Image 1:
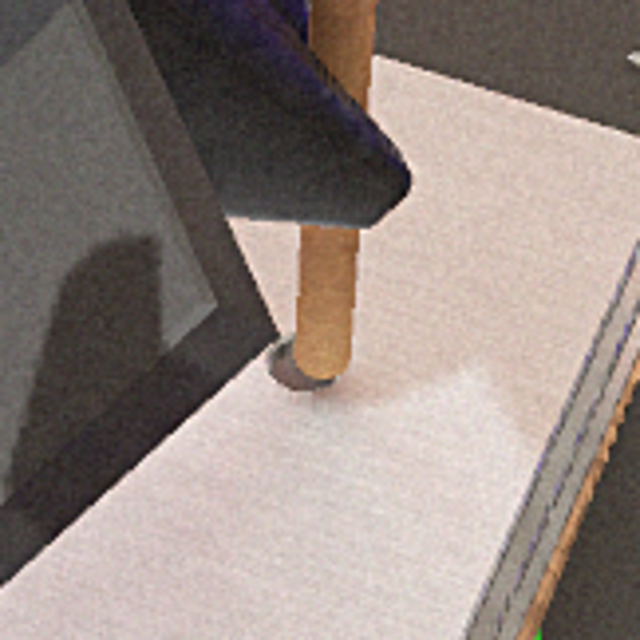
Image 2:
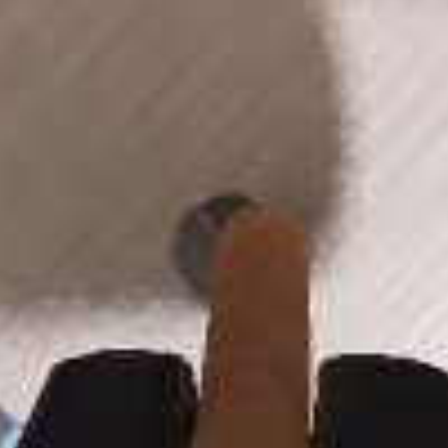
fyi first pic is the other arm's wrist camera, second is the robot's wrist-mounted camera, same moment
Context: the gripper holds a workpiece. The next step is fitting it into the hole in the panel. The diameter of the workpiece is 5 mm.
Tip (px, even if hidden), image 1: x=322, y=360
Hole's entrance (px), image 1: x=305, y=361
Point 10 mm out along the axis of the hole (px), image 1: x=307, y=289
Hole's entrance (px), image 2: x=231, y=252
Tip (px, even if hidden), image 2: x=263, y=246
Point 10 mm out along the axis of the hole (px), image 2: x=216, y=303
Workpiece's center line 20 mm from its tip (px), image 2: x=257, y=358
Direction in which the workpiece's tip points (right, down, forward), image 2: [-0.07, -0.37, 0.93]
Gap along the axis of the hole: 2 mm
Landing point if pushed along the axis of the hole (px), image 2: x=265, y=236
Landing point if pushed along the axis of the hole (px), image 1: x=322, y=374
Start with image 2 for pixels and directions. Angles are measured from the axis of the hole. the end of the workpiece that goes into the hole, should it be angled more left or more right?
right
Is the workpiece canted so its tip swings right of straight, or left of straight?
Left
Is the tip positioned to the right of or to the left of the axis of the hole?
Right
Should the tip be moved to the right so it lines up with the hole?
No
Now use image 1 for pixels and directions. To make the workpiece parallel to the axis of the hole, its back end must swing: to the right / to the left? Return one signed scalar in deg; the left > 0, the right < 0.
1
